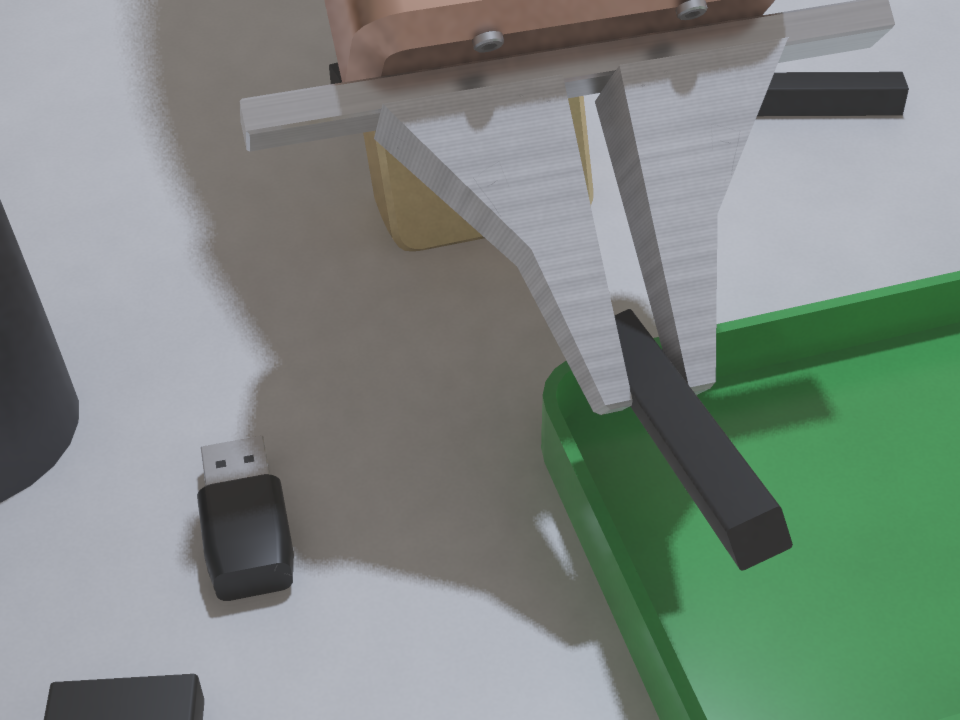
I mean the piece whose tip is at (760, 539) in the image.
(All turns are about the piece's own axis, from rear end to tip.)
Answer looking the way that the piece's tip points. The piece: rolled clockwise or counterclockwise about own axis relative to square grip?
Clockwise
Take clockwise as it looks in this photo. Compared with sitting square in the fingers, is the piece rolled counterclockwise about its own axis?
Yes
